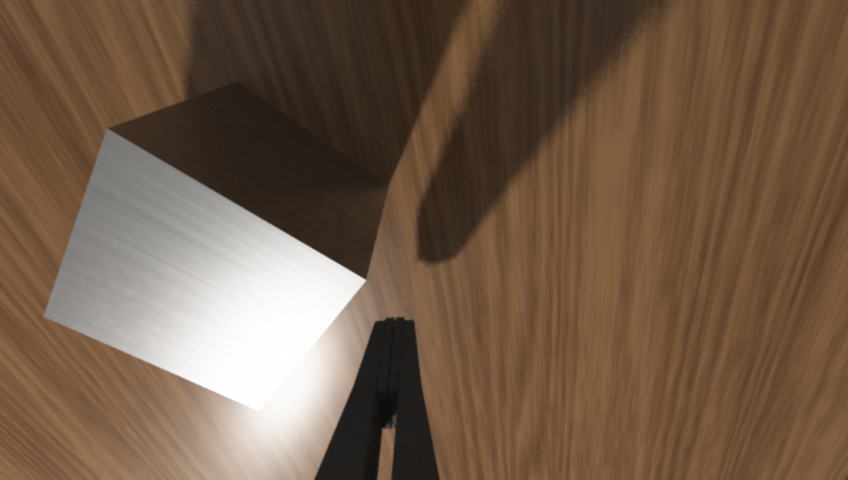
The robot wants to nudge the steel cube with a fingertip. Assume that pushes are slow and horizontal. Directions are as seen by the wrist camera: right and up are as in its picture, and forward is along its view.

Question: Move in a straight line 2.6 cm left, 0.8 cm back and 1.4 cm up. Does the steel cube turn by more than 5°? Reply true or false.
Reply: true

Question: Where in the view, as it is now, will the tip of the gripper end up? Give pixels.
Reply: (273, 278)

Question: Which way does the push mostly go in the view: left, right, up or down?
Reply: left
